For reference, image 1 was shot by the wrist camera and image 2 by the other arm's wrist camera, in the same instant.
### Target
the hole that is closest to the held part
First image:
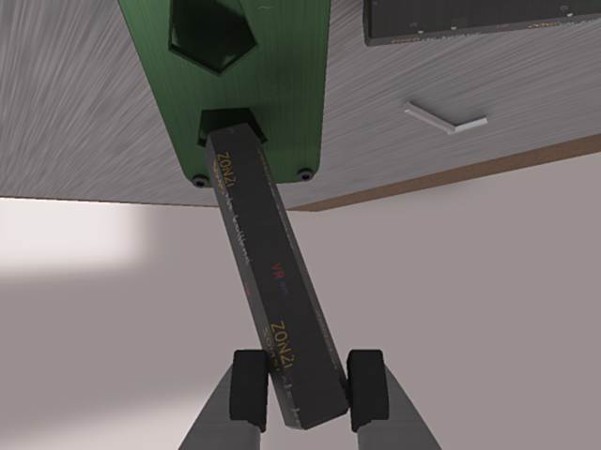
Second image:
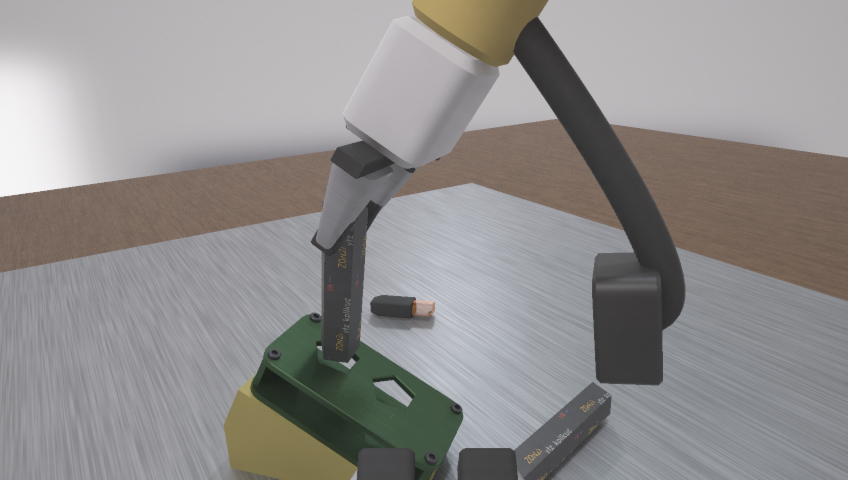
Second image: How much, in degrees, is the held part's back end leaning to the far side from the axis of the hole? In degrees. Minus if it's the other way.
-12
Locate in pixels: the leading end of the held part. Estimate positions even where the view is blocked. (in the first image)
x=230, y=139
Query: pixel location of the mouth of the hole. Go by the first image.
x=230, y=133
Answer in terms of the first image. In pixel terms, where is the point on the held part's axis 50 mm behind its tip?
x=278, y=284
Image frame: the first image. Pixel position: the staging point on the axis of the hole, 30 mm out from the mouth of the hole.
x=229, y=206
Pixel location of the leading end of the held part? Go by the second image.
x=339, y=350
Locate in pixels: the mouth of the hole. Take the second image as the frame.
x=336, y=354
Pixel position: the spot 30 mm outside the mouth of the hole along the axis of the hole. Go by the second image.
x=359, y=309
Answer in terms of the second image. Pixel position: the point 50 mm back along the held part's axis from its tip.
x=341, y=273
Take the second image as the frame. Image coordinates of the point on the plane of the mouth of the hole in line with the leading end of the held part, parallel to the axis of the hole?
x=336, y=354
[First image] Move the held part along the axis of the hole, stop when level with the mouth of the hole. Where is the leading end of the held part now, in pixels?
x=230, y=133
